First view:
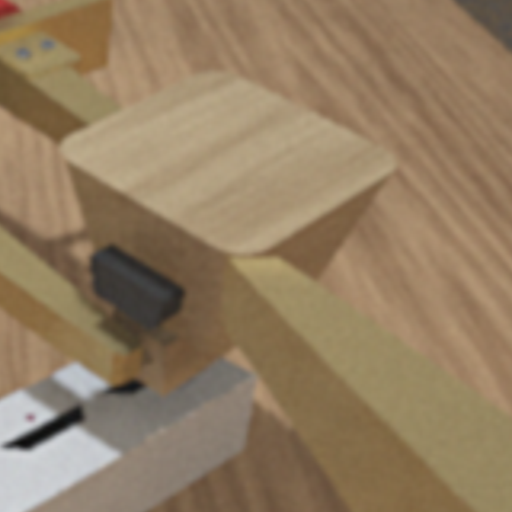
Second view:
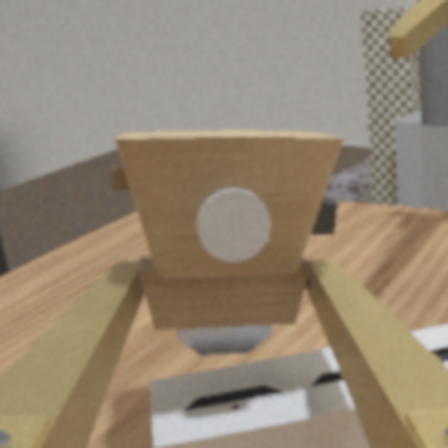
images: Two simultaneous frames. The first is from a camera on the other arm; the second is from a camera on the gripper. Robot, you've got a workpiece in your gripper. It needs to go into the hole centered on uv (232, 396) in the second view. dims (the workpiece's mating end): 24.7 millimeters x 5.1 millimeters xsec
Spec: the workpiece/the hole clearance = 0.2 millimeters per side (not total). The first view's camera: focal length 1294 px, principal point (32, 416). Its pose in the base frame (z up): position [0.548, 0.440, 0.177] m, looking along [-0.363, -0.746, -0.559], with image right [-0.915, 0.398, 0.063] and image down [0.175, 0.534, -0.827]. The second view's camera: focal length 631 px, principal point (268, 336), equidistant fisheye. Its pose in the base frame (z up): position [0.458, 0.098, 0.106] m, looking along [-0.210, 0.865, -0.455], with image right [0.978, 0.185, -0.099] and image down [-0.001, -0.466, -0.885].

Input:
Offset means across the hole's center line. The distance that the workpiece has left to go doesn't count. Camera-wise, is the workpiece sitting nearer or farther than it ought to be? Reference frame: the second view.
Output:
farther
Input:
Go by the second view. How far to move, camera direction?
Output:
12.3 mm toward the camera.
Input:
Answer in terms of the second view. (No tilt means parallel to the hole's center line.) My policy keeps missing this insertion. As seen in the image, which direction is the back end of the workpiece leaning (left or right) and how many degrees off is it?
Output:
Right, 7.3 degrees
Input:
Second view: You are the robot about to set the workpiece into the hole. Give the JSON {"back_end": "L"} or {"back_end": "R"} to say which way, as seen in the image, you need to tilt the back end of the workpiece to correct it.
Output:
{"back_end": "L"}
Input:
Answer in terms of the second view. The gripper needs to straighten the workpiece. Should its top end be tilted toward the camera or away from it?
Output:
toward
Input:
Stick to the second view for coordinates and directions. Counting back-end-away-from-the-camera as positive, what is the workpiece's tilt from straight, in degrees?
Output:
6.2 degrees
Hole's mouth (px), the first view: (147, 377)
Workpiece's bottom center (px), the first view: (191, 377)
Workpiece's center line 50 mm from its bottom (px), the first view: (223, 184)
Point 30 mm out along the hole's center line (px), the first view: (162, 259)
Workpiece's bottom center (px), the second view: (223, 352)
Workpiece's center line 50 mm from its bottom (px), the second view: (222, 160)
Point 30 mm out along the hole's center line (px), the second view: (216, 286)
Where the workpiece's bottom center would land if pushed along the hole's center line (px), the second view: (226, 372)
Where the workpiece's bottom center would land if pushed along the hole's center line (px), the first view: (188, 400)
